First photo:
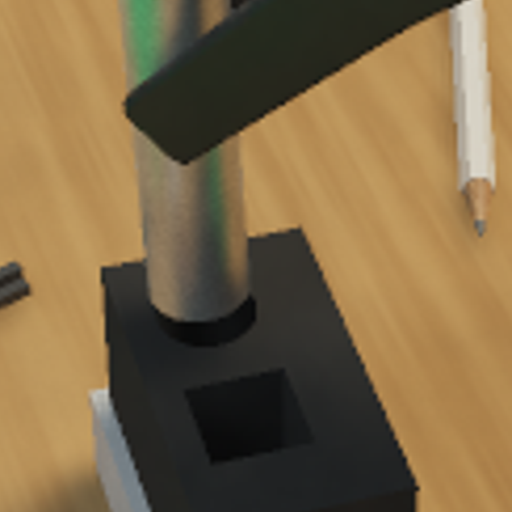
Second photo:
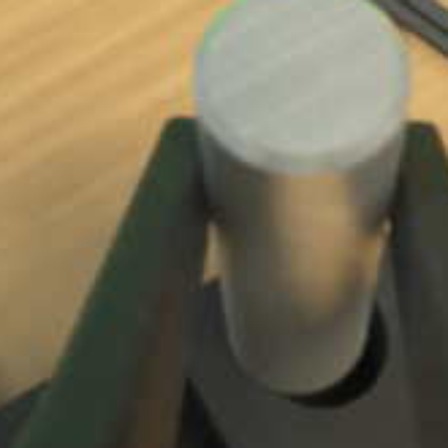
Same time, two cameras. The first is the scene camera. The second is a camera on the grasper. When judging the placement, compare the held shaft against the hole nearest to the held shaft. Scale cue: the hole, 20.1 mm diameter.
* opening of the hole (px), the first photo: [206, 311]
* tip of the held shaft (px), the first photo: [199, 291]
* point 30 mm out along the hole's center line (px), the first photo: [202, 194]
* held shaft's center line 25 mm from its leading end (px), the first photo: [190, 191]
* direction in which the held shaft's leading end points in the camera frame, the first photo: [0.03, 0.64, 0.77]
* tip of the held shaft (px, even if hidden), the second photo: [297, 325]
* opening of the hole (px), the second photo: [321, 340]
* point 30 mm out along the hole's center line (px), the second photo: [327, 283]
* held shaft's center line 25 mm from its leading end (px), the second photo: [298, 267]
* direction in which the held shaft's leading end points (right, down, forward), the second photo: [0.00, 0.52, 0.85]
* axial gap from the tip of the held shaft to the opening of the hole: 8.7 mm
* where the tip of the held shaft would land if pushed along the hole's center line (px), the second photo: [296, 340]
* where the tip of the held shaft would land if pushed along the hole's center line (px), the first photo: [200, 324]
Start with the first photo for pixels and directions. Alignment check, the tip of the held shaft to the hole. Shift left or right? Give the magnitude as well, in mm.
1.1 mm right
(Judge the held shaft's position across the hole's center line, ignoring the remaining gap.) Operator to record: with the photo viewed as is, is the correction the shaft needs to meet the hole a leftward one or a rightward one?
Rightward
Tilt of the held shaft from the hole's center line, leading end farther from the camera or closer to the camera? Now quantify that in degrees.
1° closer
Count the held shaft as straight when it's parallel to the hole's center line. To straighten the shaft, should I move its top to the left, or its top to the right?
Top to the right
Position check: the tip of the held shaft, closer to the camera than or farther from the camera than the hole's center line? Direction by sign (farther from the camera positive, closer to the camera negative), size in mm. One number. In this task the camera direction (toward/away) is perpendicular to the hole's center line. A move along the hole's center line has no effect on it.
-3.6
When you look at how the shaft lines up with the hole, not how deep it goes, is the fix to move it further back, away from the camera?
Yes
